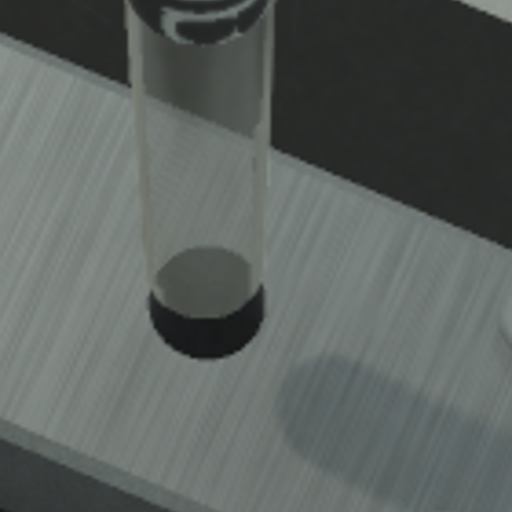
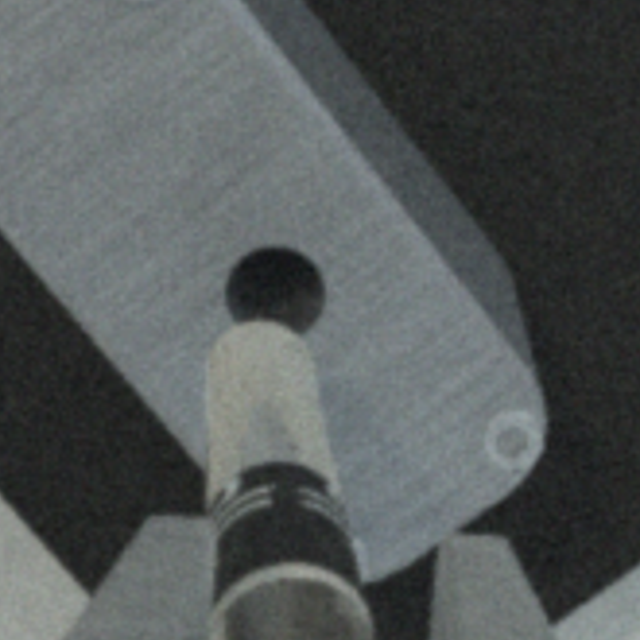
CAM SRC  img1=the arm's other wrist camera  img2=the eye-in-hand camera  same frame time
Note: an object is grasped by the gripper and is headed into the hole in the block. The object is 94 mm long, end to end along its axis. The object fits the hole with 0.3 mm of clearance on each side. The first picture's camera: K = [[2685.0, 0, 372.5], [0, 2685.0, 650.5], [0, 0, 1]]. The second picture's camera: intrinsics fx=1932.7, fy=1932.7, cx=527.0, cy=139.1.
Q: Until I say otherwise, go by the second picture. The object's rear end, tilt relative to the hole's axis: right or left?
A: right

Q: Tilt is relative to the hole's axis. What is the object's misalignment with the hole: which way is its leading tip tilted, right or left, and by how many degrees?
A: Left, 3 degrees

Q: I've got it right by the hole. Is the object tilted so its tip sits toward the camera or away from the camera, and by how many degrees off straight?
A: Tip away from the camera, 7°

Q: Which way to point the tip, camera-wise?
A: Toward the camera.

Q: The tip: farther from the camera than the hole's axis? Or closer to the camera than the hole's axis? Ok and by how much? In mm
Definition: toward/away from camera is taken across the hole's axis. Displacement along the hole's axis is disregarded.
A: 2 mm farther
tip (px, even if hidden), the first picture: [204, 267]
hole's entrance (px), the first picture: [207, 302]
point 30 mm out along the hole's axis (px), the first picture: [199, 198]
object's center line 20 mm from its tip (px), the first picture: [202, 157]
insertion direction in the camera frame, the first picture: [-0.04, 0.13, 0.99]
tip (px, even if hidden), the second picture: [258, 369]
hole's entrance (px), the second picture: [275, 294]
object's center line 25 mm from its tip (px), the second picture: [267, 444]
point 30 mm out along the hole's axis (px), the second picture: [260, 400]
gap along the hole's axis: 18 mm
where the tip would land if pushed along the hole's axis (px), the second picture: [267, 310]
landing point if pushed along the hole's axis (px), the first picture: [208, 323]
